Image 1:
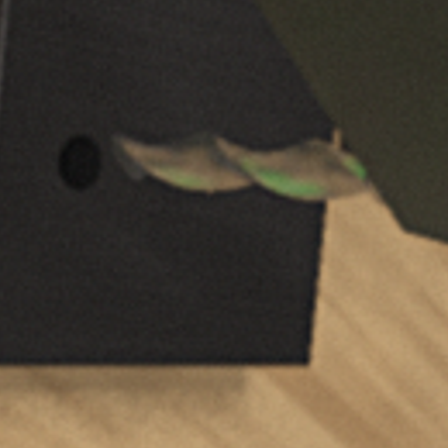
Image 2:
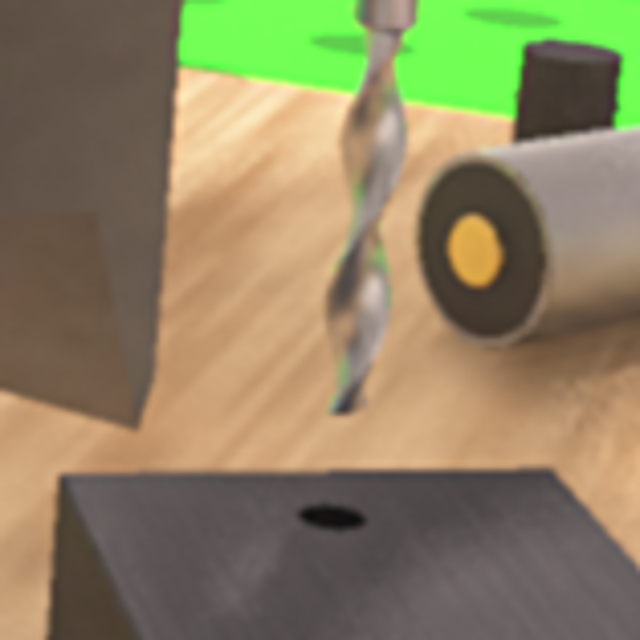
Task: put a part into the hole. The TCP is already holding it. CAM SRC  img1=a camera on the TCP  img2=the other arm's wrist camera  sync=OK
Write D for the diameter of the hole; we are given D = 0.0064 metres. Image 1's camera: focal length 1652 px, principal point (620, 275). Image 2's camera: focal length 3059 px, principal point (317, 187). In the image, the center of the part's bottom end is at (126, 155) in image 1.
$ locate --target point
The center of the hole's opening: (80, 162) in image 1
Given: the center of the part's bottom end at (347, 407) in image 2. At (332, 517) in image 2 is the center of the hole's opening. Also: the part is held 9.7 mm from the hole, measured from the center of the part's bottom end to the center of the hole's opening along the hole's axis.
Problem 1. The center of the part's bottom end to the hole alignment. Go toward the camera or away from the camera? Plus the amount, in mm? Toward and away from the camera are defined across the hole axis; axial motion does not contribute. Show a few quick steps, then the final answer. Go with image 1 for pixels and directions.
Image 1: leading end at (126, 155), hole at (80, 162)
Image 2: leading end at (347, 407), hole at (332, 517)
Let g be the gap along the axis, d the offset away from image 1's camera, and s the offset downward in image 1
s ≈ -1.2 mm
In image 1 it looks 4.7 mm out along the axis: 0.66 g + 0.75 d = 4.7
In image 2 it looks 10.0 mm out along the axis: 0.93 g - 0.35 d - 0.13 s = 10.0
Solving: g = 9.7 mm, d = -2.3 mm
So: away, 2.3 mm
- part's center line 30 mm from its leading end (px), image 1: (340, 172)
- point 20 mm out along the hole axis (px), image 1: (210, 173)
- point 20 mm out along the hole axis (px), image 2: (352, 307)
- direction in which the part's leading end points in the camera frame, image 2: [-0.09, 0.96, 0.27]
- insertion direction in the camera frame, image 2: [-0.09, 0.96, 0.27]
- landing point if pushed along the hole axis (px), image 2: (337, 507)
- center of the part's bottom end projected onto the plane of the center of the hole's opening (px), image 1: (64, 150)
